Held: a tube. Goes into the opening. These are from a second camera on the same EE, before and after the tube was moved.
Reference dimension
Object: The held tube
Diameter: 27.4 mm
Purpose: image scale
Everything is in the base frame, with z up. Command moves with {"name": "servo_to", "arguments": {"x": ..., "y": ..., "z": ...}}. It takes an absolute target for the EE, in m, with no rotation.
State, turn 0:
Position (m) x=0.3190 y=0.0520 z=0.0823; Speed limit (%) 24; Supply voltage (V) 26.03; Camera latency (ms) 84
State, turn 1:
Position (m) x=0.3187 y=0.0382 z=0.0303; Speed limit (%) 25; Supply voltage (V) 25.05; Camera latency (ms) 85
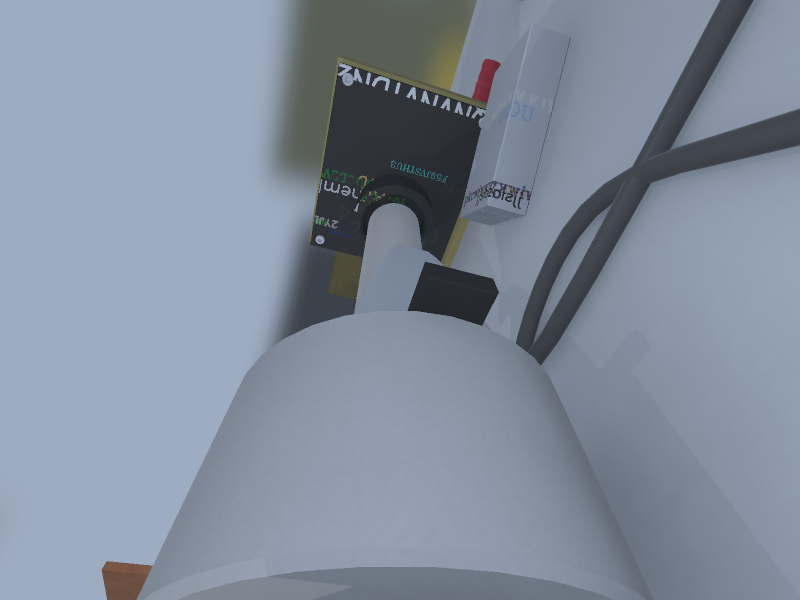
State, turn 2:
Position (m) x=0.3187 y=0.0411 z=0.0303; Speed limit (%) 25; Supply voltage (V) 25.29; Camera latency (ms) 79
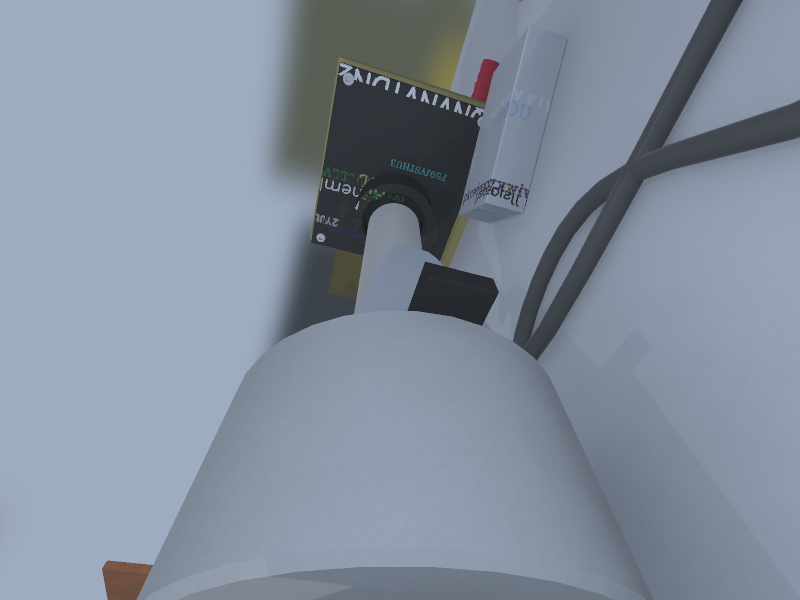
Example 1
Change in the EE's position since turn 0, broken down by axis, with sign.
x=-0.0003 y=-0.0109 z=-0.0520
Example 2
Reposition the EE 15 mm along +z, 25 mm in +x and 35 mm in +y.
{"name": "servo_to", "arguments": {"x": 0.3437, "y": 0.0761, "z": 0.0453}}
